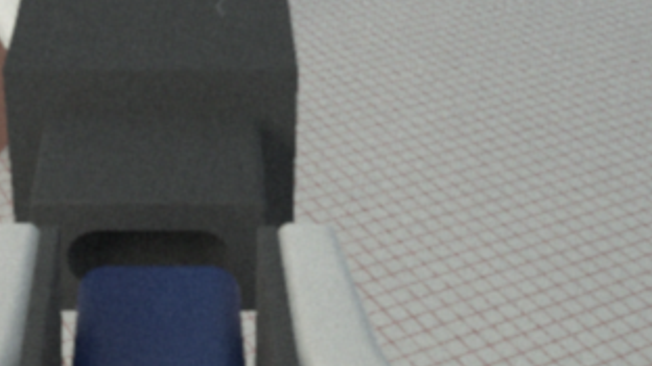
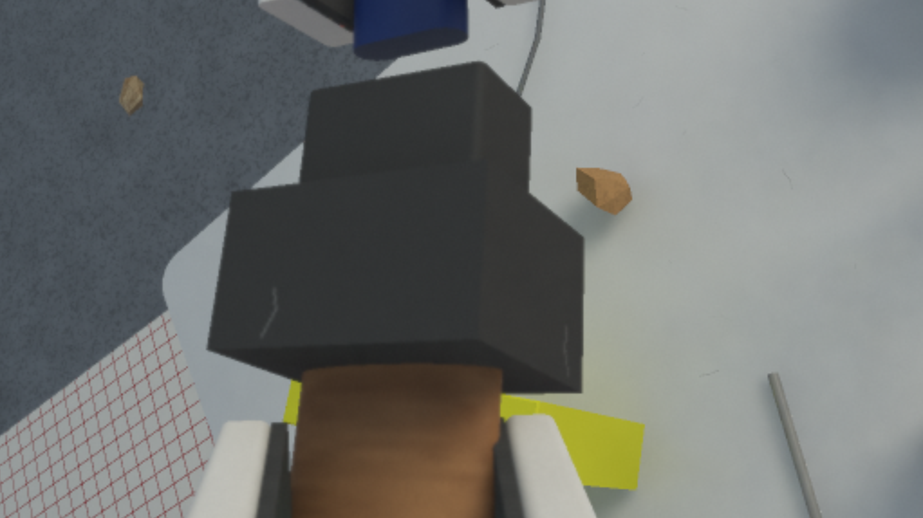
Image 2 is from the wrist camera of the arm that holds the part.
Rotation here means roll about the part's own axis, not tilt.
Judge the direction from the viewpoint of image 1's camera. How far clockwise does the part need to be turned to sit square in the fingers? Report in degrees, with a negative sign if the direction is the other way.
-30

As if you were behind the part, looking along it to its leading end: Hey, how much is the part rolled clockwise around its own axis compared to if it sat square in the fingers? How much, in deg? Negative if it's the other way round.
-30
